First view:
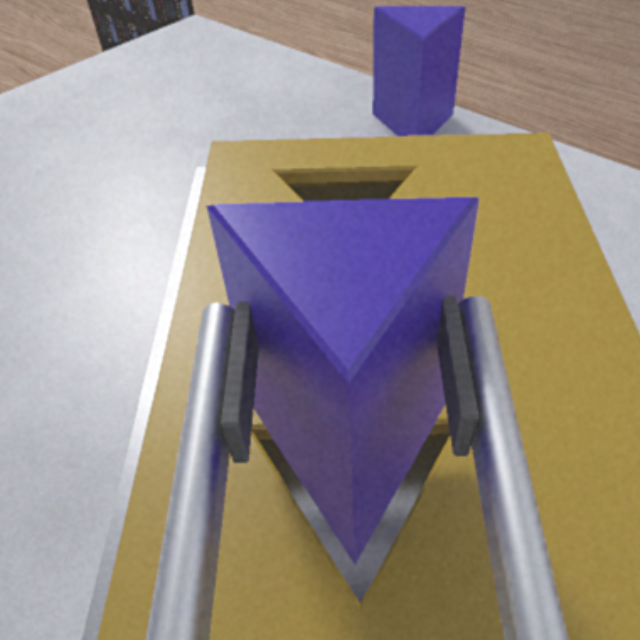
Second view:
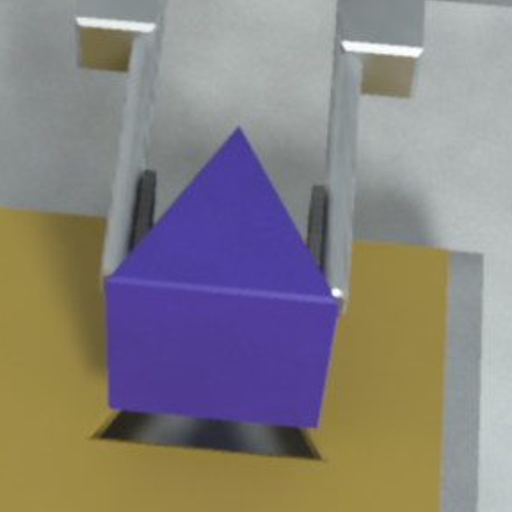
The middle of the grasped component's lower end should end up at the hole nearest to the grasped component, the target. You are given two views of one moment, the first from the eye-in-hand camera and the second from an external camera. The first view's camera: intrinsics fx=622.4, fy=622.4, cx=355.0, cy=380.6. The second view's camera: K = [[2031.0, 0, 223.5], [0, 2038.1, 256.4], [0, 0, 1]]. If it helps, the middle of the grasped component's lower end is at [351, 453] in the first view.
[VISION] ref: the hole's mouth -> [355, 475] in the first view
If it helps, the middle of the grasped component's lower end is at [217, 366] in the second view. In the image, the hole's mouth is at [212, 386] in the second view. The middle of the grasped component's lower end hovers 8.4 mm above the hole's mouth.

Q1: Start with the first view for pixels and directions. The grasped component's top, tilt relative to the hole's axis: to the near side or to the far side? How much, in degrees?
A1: Far side, 0.1°

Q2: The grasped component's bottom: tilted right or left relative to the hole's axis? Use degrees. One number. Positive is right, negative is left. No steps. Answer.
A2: +0.2

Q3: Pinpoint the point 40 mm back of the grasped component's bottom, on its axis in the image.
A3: [346, 300]

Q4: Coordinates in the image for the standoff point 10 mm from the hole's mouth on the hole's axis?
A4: [355, 448]

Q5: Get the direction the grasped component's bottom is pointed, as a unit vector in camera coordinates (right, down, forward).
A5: [0.01, 0.64, 0.77]

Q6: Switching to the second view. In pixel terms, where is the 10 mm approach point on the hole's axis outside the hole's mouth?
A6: [214, 362]

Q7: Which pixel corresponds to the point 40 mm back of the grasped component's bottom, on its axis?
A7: [226, 261]

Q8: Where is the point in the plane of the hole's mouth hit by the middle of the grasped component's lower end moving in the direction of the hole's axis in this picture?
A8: [216, 386]

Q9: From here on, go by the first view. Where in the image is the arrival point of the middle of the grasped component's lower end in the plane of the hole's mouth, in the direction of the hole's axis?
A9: [352, 476]

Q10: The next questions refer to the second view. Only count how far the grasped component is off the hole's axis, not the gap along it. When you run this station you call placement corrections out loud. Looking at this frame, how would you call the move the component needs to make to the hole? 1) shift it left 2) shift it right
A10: 1
